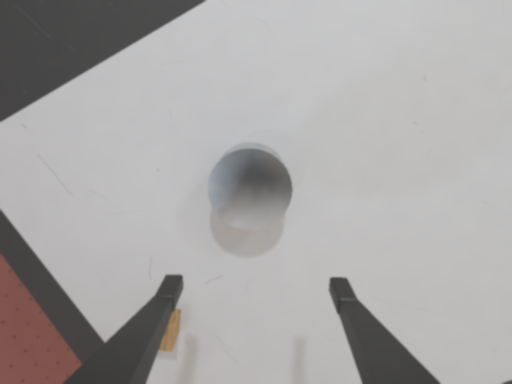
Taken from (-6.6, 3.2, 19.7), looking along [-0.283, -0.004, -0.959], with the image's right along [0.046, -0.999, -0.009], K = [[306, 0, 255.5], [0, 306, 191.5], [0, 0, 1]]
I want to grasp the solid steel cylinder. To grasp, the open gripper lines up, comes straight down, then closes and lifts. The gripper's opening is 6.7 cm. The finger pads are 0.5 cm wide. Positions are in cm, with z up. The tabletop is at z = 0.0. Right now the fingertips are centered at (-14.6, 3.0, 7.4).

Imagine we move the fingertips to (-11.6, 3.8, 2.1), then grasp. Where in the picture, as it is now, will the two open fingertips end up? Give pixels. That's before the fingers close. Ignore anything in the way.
(189, 186) and (301, 188)

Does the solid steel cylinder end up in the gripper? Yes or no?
Yes

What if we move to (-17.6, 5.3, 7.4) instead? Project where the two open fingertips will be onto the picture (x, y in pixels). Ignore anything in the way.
(136, 332) and (273, 334)
